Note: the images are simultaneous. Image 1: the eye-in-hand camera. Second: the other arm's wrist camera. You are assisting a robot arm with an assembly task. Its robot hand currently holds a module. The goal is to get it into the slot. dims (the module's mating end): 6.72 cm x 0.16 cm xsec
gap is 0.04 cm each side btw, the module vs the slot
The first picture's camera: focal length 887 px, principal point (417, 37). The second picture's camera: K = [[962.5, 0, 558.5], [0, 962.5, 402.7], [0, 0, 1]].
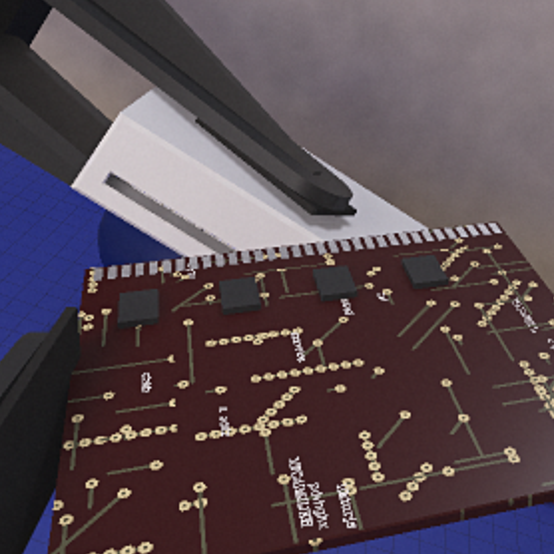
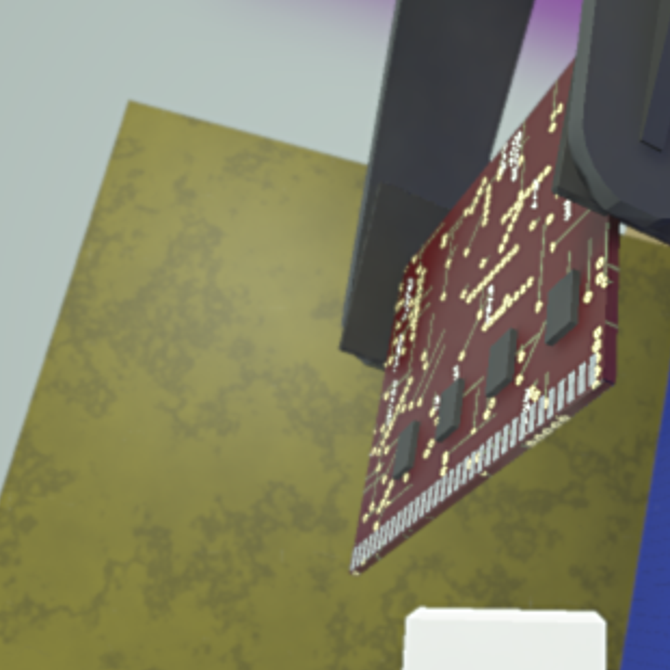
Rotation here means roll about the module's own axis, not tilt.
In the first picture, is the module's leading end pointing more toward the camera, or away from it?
away
